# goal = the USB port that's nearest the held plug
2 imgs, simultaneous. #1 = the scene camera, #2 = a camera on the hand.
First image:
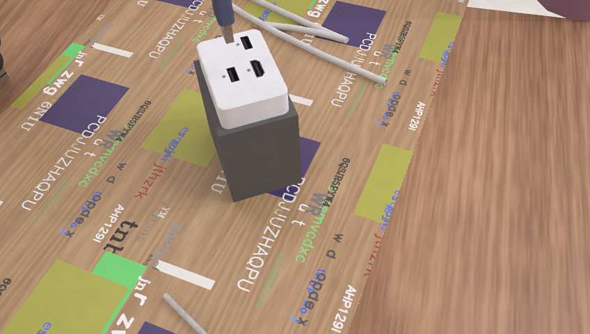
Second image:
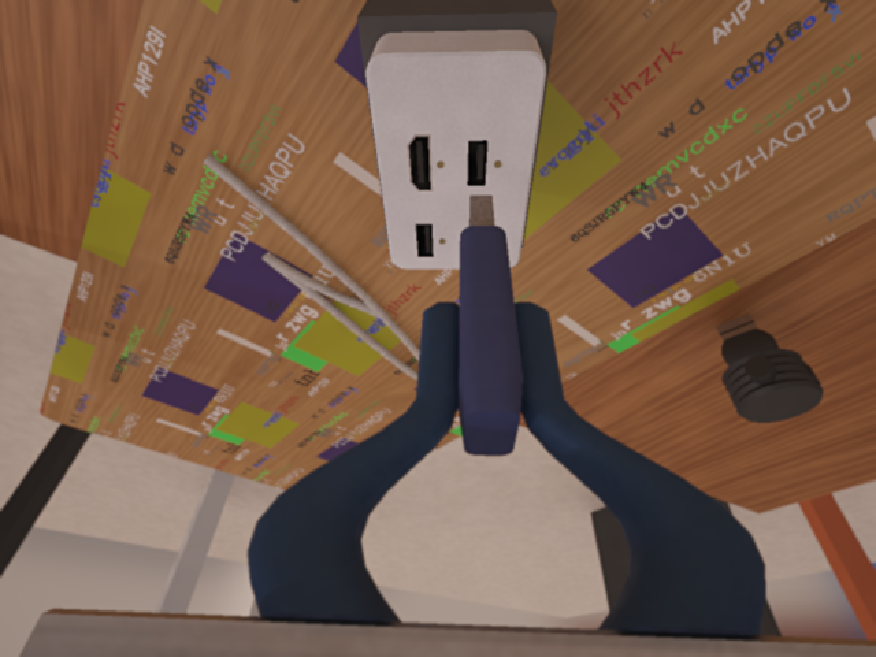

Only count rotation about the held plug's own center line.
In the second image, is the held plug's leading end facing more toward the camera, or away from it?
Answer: away
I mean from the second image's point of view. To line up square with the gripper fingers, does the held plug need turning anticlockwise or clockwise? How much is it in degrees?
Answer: 0.0°
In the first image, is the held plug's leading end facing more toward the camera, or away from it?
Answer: away
